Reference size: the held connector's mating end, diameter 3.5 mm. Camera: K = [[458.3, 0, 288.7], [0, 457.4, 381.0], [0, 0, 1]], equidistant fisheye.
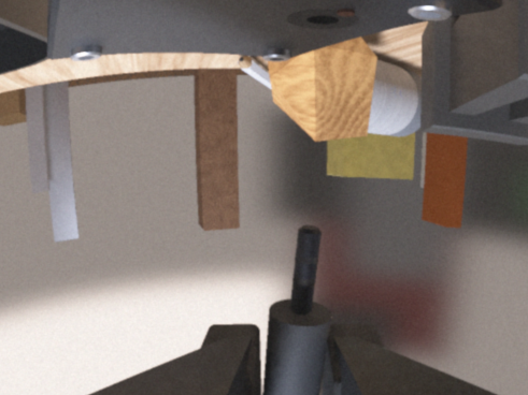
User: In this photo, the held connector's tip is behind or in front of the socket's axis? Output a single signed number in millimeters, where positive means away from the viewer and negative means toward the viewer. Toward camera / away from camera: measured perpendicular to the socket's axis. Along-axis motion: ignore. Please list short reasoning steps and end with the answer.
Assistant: Tip at (310,227), socket at (322,19)
Gap along the axis ≈ 28.8 mm
Pushed straight in, it lands at (311,35)
Its miss has a component of 15.7 px away from the viewer
Scale that way ≈ 1.92 px/mm
Offset = 15.7 / 1.92 = 8.2 mm
Final answer: 8.2
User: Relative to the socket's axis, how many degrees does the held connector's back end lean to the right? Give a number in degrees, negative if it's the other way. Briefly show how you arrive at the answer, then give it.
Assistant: Tip at (310,227)
20 mm back along its center line: (296,344)
If it were straight, that would be at (308,350)
The difference has a component of 11.9 px to the left
At about 6.11 px/mm, that's 11.9 / 6.11 = 1.9 mm
Its back end leans asin(1.9 / 20) = 5° that way, so its tip points to the right
Final answer: -5
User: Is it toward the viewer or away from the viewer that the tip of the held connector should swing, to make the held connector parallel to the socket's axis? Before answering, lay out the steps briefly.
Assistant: If it were straight, the held connector would be seen about 99° from end-on
It's seen about 105° from end-on
Its back end leans 105 - 99 = 6° away from the viewer, so its tip points toward the viewer
Final answer: away
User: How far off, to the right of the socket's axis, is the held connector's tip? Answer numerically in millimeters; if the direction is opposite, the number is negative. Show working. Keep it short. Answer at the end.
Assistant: Tip at (310,227), socket at (322,19)
Gap along the axis ≈ 28.8 mm
Pushed straight in, it lands at (311,35)
Its miss has a component of 11.4 px to the left
Scale that way ≈ 7.69 px/mm
Offset = 11.4 / 7.69 = 1.5 mm
Final answer: -1.5
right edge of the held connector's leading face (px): (318,228)
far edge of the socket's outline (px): (322,23)
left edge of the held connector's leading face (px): (301,226)
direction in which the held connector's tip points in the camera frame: [0.09, -0.82, -0.56]
